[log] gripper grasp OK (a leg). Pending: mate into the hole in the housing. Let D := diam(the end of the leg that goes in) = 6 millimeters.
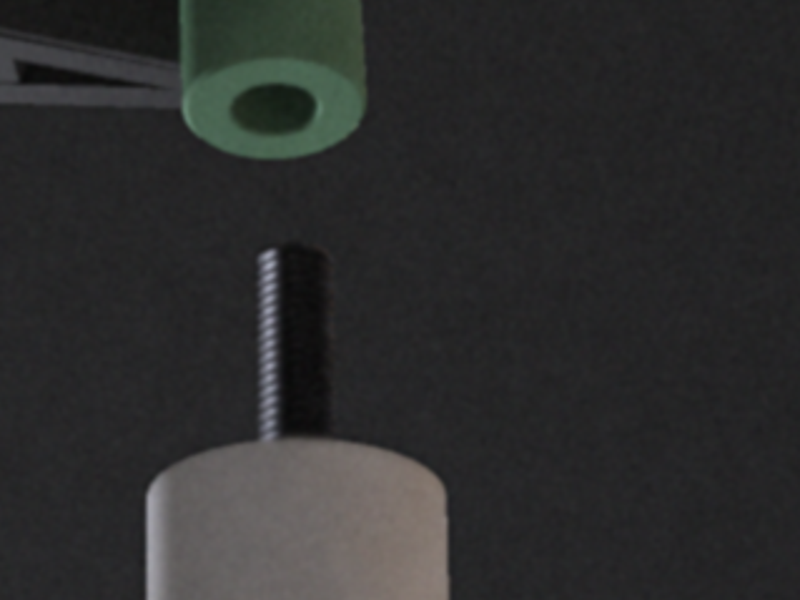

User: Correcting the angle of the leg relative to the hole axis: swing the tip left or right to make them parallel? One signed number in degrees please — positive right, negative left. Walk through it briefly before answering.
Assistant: Tip at (295, 258)
20 mm back along its center line: (297, 495)
If it were straight, that would be at (306, 495)
The difference has a component of 9.1 px left
At about 13.44 px/mm, that's 9.1 / 13.44 = 0.7 mm
Its tail end leans asin(0.7 / 20) = 2° that way, so its tip points right
Answer: -2
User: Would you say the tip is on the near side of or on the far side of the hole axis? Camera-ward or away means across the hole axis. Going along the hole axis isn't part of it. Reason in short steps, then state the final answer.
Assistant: Tip at (295, 258), hole at (274, 110)
Gap along the axis ≈ 15.4 mm
Pushed straight in, it lands at (288, 90)
Its miss has a component of 19.8 px to the near side
Scale that way ≈ 7.13 px/mm
Offset = 19.8 / 7.13 = 2.8 mm
Answer: near side
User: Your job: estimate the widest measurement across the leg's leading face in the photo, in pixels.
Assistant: 74 px
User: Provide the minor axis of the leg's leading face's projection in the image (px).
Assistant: 37 px
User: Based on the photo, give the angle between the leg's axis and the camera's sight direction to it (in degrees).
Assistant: 60°
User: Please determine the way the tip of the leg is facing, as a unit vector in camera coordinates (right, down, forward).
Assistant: [-0.01, -0.94, 0.34]
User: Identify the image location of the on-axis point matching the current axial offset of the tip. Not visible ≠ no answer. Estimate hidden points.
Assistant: (281, 276)
